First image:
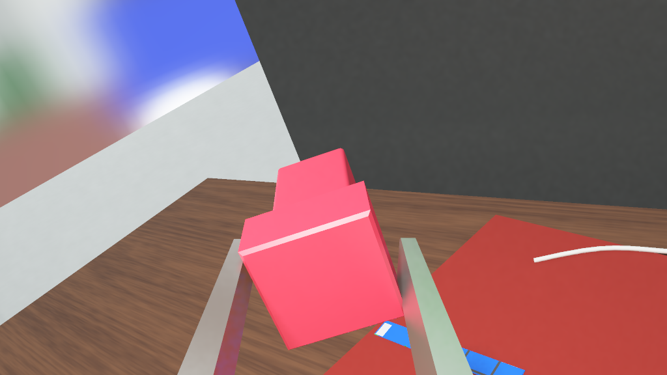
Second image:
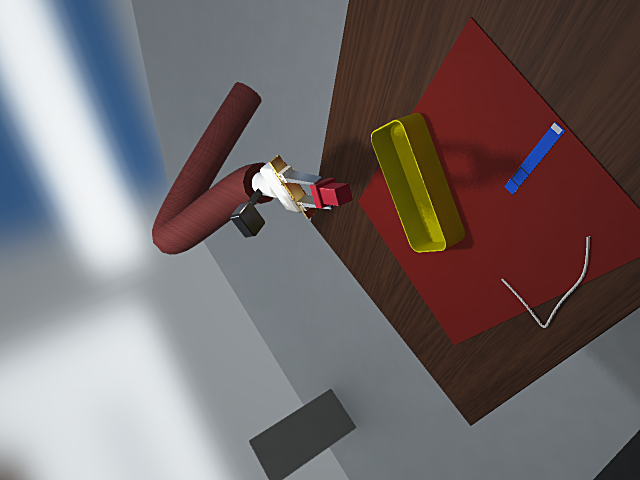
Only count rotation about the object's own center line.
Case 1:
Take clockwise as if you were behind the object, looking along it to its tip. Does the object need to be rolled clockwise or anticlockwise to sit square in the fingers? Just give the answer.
Clockwise
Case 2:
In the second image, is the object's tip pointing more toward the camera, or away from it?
Toward
